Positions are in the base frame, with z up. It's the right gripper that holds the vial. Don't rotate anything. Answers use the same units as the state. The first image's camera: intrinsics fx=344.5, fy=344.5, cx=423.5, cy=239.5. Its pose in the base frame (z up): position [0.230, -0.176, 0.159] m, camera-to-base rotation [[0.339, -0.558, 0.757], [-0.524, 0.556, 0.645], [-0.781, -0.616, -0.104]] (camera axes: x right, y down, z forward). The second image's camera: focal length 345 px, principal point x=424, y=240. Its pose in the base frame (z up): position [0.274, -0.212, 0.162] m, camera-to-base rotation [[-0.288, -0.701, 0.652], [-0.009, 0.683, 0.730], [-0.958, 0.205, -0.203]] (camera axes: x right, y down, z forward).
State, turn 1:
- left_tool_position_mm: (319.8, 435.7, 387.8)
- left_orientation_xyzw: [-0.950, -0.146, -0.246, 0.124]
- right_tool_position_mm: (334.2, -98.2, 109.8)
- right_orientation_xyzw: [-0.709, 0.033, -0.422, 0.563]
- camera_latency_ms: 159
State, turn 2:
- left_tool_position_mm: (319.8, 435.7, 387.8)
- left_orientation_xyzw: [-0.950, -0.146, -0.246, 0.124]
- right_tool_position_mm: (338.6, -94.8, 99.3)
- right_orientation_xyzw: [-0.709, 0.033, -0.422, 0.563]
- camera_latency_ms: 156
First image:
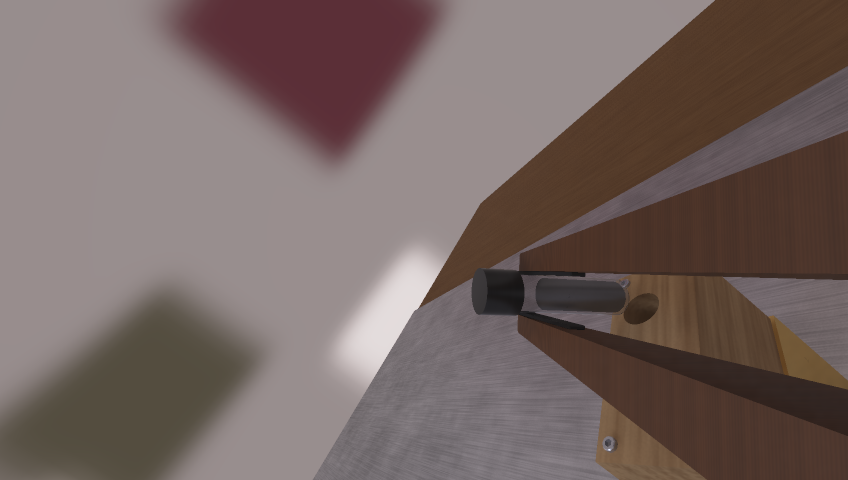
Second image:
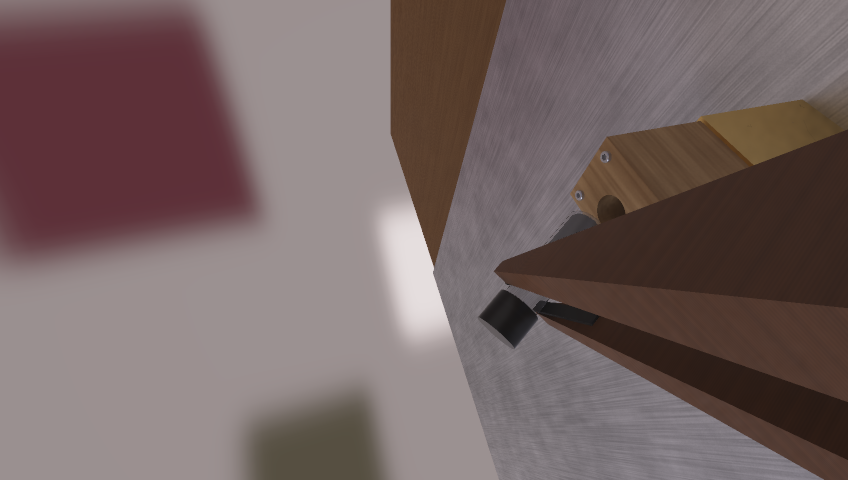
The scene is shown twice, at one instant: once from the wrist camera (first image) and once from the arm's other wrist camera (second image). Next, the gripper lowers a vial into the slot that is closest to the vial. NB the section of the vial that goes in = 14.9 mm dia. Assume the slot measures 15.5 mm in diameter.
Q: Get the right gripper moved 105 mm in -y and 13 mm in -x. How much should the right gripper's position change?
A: (-13.0, -105.0, 0.0)
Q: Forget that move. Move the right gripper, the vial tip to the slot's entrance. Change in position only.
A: (-0.9, -3.3, -9.3)
